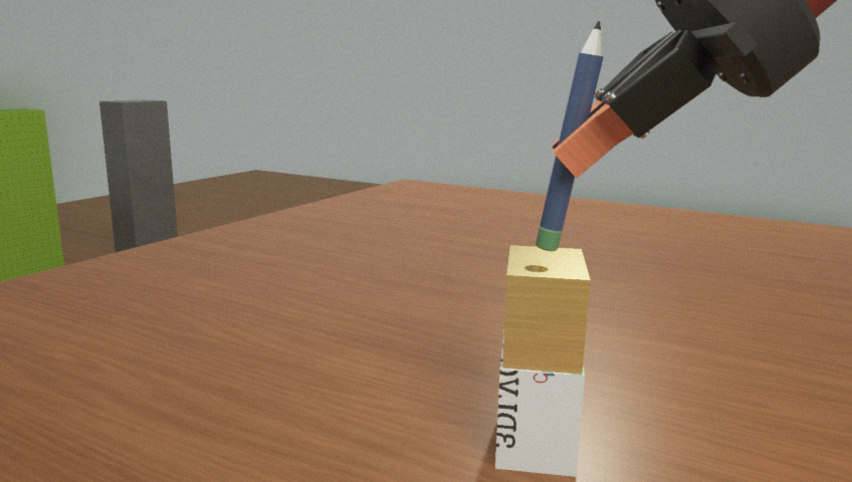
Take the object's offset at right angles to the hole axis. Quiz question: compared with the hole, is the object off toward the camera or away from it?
Toward it

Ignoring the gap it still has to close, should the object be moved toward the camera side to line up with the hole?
No

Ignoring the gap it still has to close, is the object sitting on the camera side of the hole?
Yes

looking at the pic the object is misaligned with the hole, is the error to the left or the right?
to the right

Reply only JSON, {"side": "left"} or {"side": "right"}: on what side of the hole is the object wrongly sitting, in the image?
{"side": "right"}

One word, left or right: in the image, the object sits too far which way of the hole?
right

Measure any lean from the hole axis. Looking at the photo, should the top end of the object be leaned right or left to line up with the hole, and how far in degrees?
Left, 9°
